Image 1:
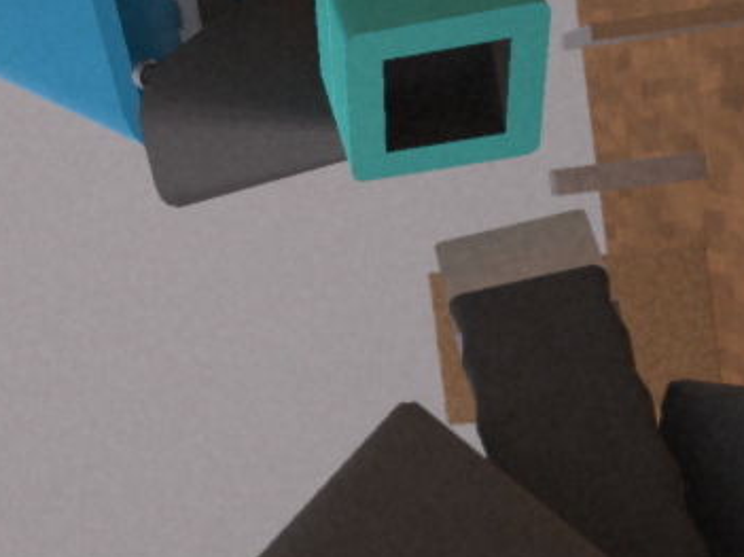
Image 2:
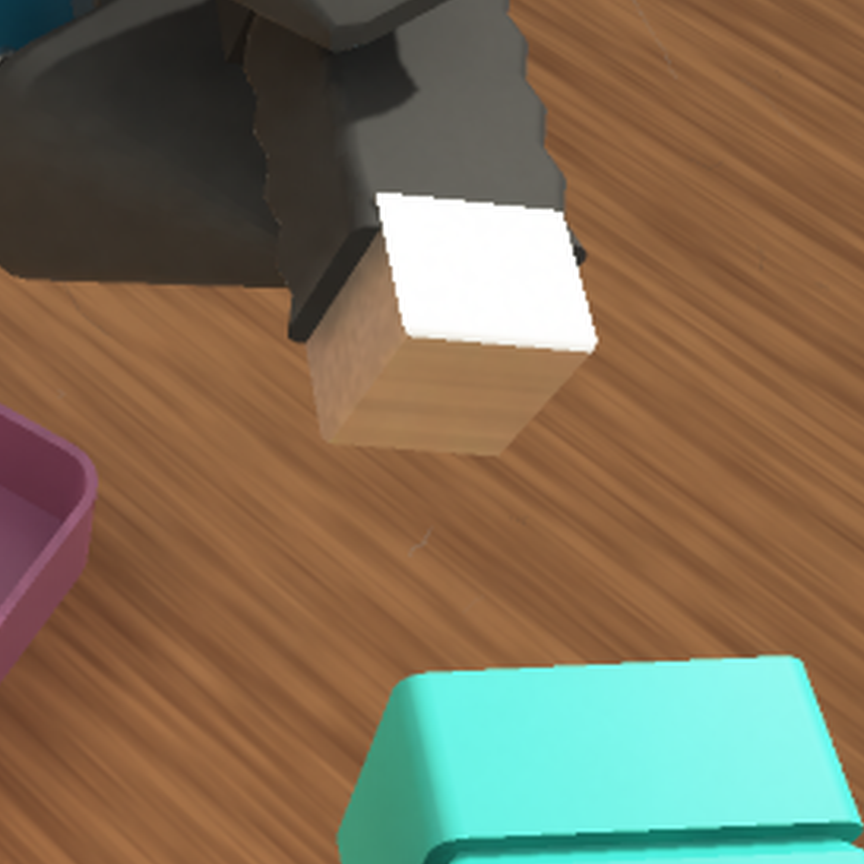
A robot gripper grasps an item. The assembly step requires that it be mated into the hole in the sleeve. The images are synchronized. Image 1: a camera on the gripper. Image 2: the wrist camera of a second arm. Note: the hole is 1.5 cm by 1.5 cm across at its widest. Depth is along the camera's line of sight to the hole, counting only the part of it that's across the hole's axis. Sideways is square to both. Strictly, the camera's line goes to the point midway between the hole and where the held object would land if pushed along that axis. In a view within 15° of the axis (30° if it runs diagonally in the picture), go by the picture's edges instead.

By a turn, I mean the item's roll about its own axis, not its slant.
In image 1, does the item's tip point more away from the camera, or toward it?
Away

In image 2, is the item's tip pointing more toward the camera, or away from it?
Toward

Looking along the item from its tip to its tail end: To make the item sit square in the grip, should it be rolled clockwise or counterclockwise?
Counterclockwise

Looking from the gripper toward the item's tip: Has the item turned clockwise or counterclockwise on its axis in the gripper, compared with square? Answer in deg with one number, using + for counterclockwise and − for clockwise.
22
